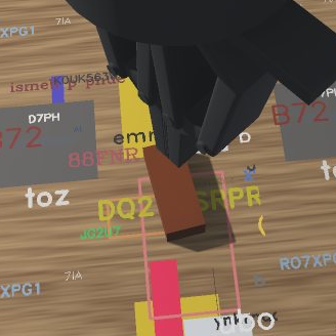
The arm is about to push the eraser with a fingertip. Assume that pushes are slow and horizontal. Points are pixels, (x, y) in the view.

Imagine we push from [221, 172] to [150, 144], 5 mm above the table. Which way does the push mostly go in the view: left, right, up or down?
left

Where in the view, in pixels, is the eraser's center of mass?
[173, 189]

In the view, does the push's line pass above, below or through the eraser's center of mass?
Above it

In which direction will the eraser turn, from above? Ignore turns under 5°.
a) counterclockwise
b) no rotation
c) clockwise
a
